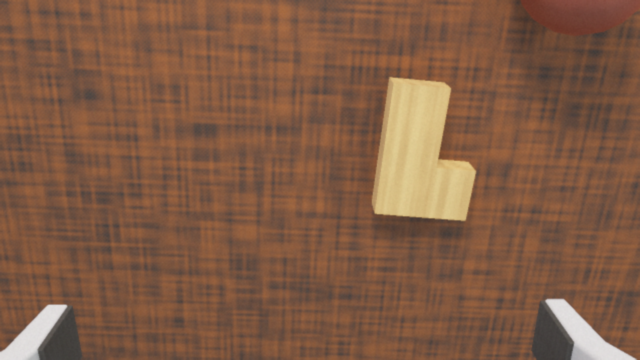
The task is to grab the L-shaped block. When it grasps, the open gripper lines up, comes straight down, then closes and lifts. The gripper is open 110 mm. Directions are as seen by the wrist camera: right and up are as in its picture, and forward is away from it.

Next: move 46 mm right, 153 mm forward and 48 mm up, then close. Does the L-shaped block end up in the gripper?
No.

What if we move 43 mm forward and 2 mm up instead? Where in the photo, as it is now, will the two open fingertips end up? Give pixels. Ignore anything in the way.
[137, 288] and [482, 284]
